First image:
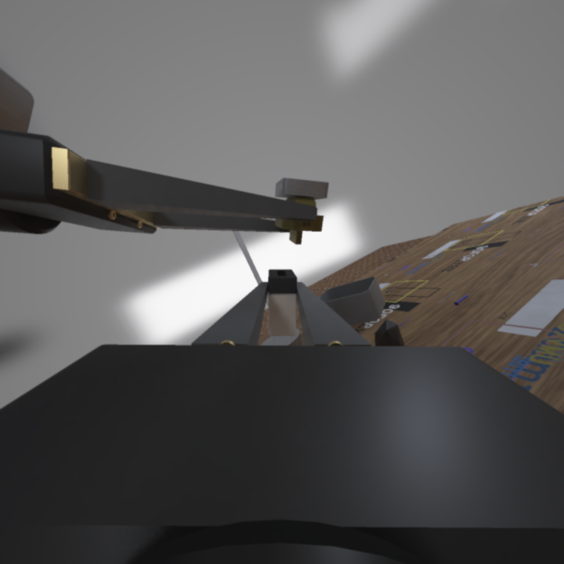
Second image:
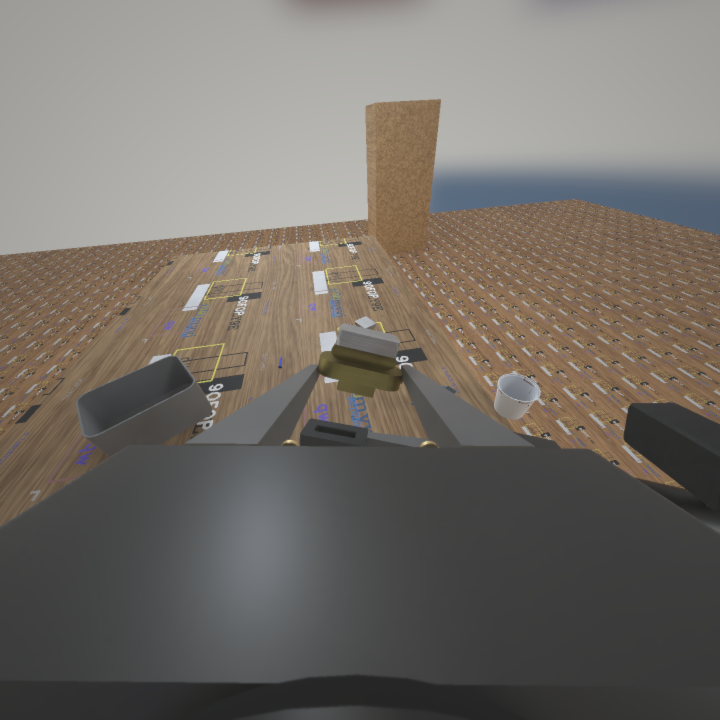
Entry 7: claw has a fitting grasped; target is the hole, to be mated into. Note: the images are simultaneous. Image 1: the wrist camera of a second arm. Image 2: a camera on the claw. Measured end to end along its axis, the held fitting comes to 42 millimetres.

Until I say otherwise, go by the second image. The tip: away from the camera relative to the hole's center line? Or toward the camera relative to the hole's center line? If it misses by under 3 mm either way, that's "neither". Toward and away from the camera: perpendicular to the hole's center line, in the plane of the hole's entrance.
away
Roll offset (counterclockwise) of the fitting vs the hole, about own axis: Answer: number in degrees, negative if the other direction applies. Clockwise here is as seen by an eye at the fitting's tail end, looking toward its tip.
7
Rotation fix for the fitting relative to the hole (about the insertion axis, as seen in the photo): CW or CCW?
CW
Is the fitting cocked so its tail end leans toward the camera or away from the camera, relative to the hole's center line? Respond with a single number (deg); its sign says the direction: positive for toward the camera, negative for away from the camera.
-3
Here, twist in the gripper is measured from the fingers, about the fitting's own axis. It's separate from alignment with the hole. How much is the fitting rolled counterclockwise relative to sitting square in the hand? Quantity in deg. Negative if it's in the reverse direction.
-1
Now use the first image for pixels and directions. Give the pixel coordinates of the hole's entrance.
(281, 273)
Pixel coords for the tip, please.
(294, 242)
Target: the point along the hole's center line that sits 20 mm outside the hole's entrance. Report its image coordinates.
(281, 248)
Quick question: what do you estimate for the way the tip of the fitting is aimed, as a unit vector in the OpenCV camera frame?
[-0.07, 0.95, 0.31]
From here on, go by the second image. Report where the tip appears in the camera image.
(354, 392)
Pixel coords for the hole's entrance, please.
(335, 431)
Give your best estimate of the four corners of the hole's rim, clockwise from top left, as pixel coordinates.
(317, 425), (356, 432), (354, 437), (314, 430)
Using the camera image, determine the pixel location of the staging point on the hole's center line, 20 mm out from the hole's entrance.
(338, 404)
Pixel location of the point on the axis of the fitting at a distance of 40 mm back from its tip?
(368, 334)
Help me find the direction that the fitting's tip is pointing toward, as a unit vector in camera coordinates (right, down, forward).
[-0.23, 0.94, 0.24]
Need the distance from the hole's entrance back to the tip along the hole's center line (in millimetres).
25.2 mm
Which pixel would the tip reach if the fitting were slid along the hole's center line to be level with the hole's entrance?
(350, 426)
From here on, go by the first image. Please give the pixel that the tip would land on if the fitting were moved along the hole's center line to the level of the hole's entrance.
(294, 274)
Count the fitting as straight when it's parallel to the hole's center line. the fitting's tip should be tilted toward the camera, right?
yes
